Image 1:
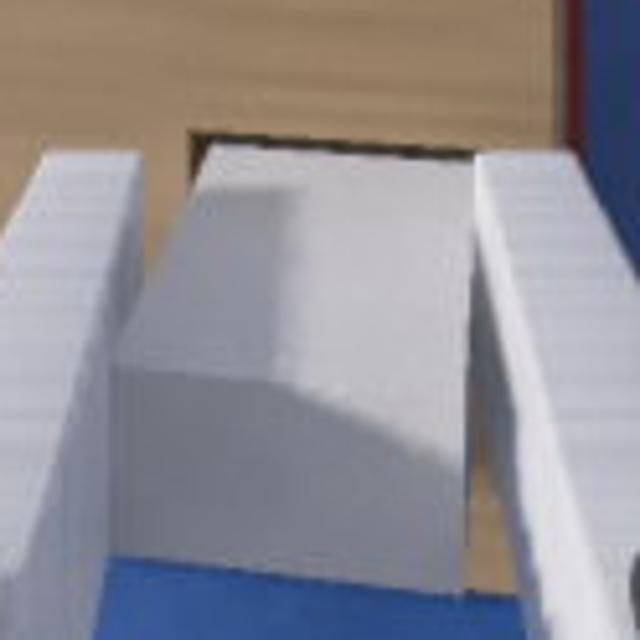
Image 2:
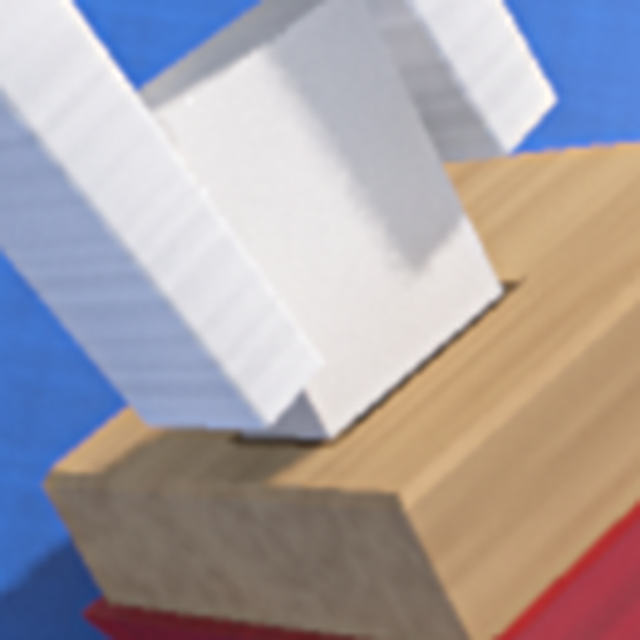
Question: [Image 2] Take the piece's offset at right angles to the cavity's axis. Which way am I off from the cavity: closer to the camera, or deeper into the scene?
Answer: Closer to the camera.
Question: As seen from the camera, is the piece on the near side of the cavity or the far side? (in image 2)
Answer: near
